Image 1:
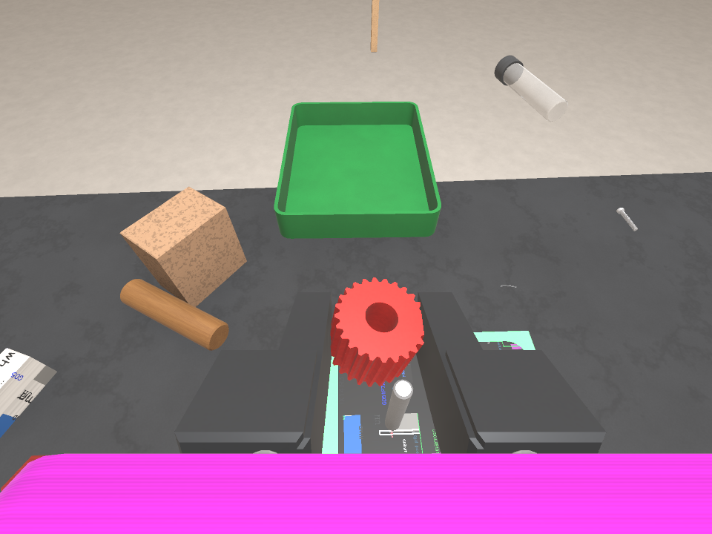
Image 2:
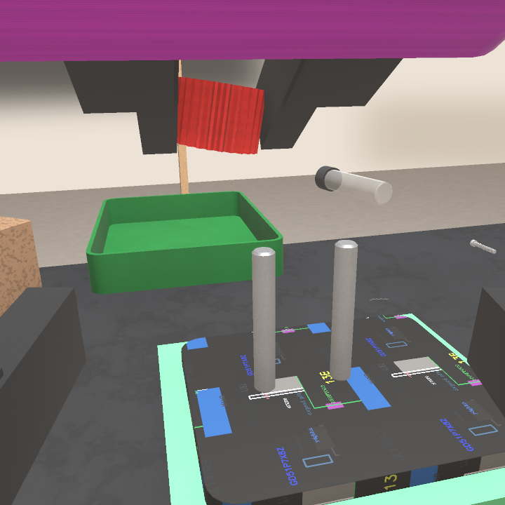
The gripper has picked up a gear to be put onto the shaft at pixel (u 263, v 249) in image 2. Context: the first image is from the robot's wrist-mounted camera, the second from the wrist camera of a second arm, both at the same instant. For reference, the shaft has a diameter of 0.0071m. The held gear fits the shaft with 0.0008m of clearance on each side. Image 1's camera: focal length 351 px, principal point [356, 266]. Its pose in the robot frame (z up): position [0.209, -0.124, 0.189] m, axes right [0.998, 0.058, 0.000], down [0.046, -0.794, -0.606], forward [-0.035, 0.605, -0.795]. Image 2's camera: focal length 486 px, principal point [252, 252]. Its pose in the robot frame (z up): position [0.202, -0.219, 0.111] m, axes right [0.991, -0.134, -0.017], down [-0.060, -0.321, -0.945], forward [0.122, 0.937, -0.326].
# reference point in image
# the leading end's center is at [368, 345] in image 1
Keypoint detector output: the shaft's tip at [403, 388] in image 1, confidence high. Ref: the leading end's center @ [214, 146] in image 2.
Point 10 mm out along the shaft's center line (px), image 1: [406, 378]
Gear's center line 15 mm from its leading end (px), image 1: [380, 320]
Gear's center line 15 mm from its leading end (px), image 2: [221, 90]
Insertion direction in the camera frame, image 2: [0.02, 0.95, 0.33]
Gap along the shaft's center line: 30.8 mm
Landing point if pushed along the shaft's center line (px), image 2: [219, 250]
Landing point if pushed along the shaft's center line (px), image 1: [366, 381]
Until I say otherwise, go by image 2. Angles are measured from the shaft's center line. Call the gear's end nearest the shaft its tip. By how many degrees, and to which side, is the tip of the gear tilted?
10° to the left
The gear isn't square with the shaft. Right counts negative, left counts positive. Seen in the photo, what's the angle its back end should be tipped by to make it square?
10°
